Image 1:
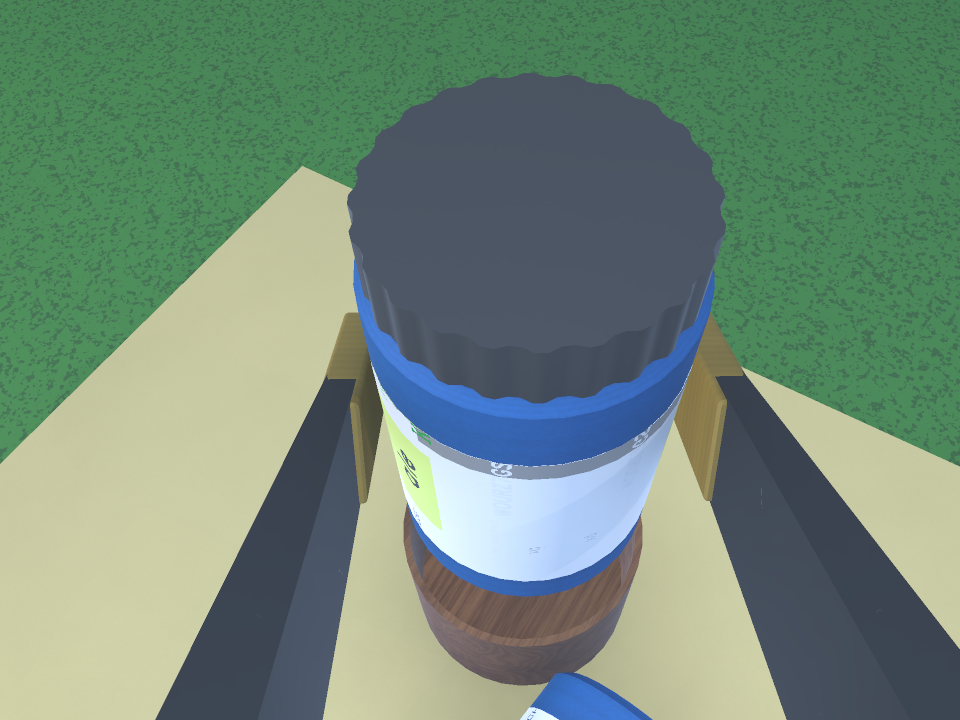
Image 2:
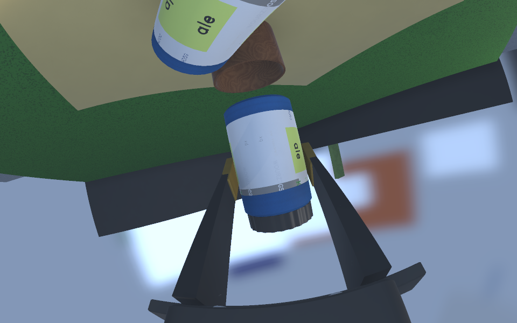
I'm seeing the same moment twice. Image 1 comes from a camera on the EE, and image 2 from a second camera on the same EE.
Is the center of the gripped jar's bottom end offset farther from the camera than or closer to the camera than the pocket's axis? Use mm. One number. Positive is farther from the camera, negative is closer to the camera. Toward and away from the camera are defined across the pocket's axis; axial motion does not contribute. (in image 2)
0
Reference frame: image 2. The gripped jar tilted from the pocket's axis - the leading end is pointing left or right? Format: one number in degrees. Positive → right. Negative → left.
1
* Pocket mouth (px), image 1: [522, 524]
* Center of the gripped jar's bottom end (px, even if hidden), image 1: [524, 482]
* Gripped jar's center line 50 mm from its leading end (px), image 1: [528, 365]
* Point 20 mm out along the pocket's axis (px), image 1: [522, 492]
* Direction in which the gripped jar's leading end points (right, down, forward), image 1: [0.03, 0.54, 0.84]
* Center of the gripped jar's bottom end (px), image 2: [256, 106]
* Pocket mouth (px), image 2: [249, 78]
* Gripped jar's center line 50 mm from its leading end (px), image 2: [270, 168]
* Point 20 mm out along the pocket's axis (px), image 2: [255, 99]
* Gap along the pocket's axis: 26 mm
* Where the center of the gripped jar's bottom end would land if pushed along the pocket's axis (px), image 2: [249, 78]
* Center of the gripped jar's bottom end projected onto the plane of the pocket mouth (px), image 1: [523, 525]
